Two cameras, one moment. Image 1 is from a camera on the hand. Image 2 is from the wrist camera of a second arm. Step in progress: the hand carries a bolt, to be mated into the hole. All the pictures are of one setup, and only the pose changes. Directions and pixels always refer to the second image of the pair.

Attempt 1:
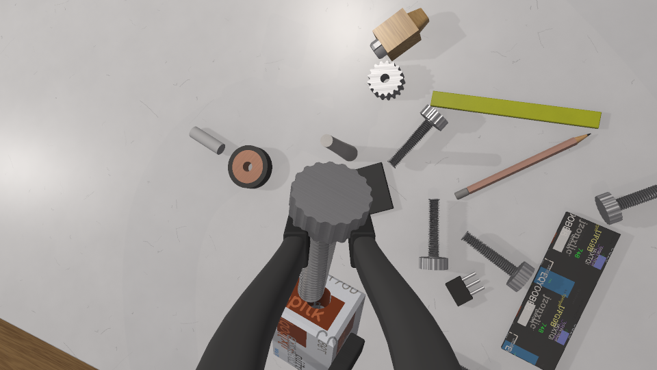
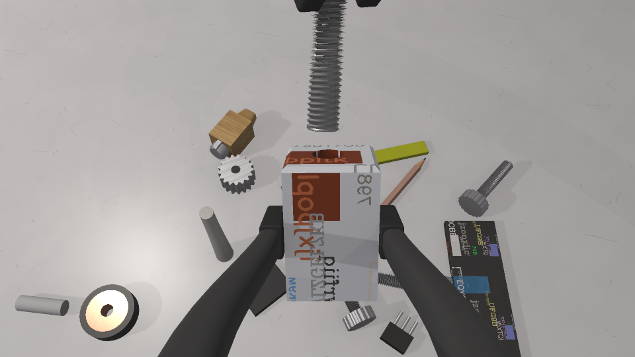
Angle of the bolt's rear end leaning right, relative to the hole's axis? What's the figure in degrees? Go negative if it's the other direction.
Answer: 4

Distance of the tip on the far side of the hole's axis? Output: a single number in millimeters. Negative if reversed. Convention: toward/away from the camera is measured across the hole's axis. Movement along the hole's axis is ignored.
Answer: -4.6

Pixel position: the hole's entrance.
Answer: (328, 153)

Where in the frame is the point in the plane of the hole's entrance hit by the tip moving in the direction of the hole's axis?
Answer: (322, 157)

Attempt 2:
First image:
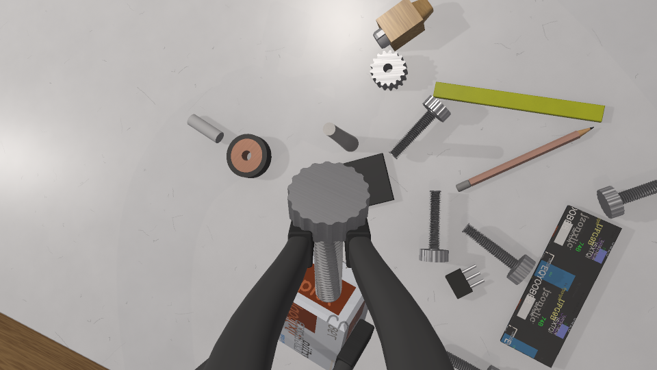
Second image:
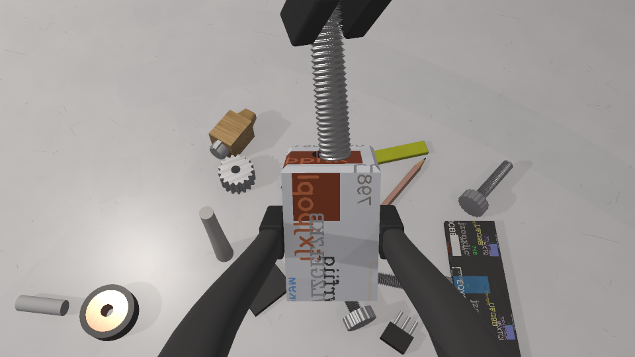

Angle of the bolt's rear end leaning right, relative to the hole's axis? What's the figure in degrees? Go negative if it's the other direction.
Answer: -4

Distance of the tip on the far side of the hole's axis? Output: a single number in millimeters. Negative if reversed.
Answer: -4.9

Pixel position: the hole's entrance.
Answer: (328, 153)

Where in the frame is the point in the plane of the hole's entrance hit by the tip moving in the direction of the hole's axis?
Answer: (335, 157)

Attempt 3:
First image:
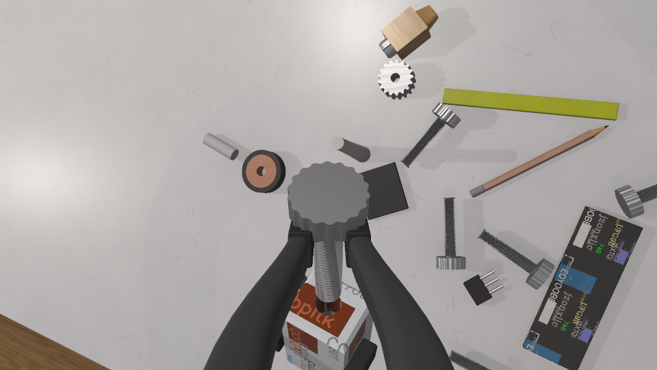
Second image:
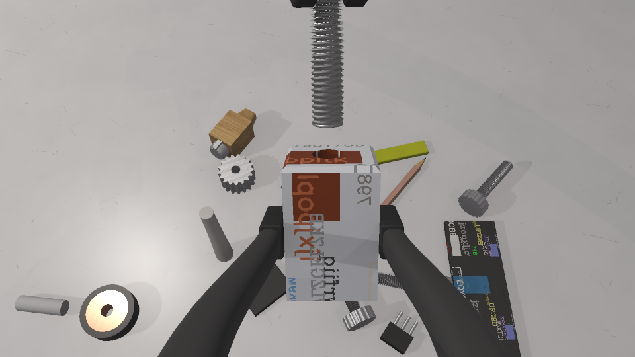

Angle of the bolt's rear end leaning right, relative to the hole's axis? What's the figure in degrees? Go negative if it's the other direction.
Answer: 0

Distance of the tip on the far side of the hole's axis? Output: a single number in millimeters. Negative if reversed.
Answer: 0.0

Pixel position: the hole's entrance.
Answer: (328, 153)

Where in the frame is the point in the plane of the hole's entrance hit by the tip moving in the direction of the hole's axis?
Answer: (328, 153)
